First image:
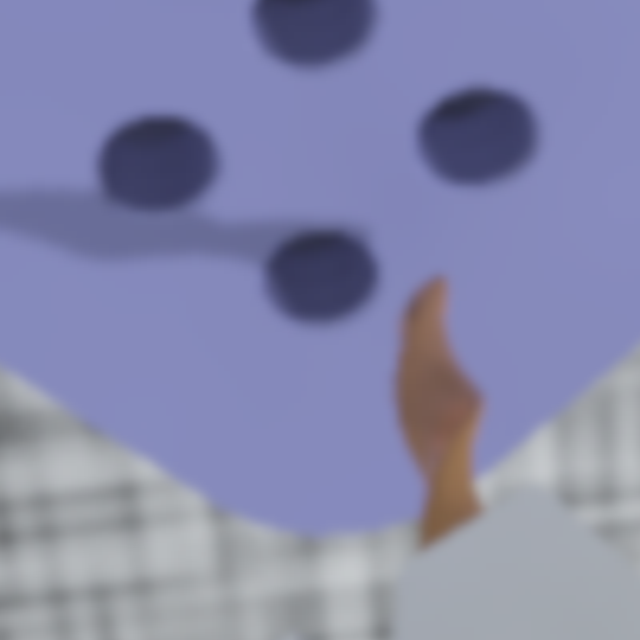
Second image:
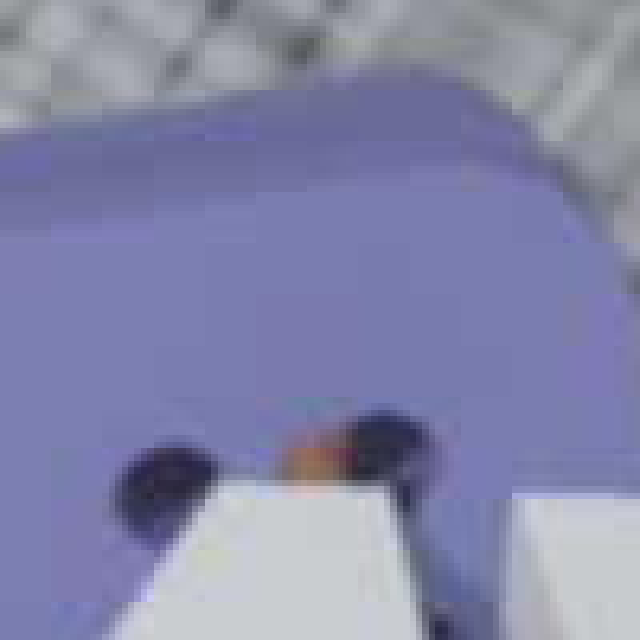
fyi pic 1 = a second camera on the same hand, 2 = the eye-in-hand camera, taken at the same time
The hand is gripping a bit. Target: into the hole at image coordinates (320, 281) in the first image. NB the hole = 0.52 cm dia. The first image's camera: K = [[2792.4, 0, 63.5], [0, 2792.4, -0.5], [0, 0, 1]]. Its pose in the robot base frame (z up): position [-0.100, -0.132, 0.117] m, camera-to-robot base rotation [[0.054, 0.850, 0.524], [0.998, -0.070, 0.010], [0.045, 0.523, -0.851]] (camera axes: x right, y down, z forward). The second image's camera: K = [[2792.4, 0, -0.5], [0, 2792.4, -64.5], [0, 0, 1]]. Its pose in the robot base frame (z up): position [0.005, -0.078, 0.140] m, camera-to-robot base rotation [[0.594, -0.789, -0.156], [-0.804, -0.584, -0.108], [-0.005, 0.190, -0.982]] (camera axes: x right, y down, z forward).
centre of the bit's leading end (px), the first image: [423, 308]
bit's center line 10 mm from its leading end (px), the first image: [450, 462]
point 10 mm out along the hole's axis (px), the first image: [350, 428]
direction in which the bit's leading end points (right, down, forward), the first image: [0.00, -0.53, 0.85]
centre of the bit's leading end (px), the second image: [313, 447]
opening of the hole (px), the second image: [383, 468]
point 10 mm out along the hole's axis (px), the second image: [414, 557]
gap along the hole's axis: 2.9 mm
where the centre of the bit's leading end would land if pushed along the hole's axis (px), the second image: [306, 424]
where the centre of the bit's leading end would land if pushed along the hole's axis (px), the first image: [413, 267]
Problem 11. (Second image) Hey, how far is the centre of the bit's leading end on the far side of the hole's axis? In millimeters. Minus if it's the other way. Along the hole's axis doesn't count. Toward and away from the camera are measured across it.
-3.1
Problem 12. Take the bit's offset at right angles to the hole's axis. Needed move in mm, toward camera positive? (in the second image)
-3.1 mm
